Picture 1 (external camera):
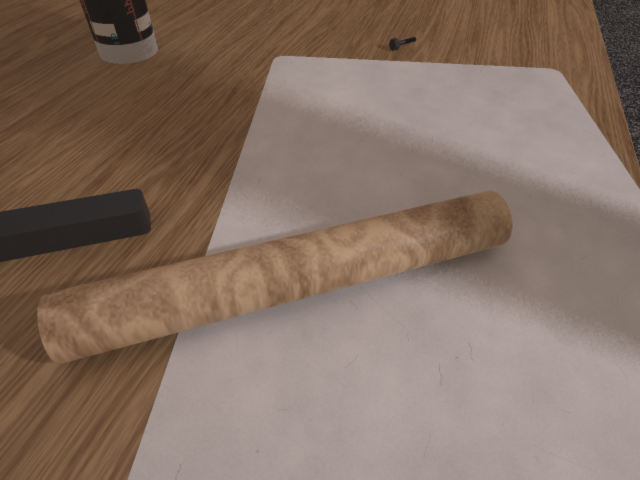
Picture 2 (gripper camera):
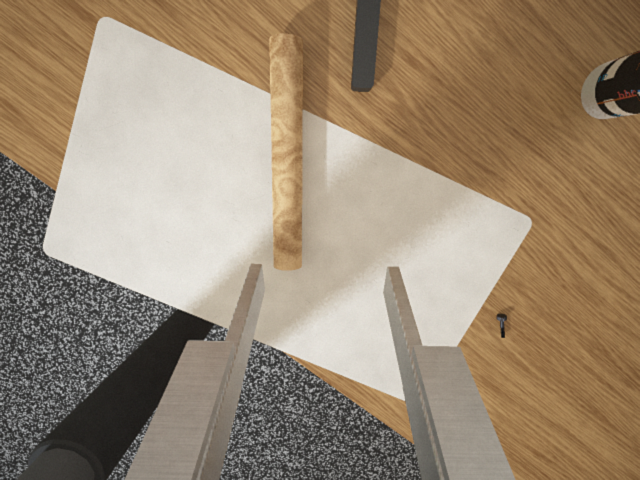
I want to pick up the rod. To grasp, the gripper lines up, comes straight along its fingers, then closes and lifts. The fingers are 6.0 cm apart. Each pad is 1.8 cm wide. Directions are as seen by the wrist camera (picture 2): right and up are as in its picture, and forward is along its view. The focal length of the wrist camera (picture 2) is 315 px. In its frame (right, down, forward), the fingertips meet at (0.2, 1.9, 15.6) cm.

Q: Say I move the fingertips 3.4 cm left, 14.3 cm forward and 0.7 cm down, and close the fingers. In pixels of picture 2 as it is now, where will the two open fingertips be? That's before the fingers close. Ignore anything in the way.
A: (255, 267) and (318, 268)

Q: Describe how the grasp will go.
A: It slips out of the fingers as they lift.
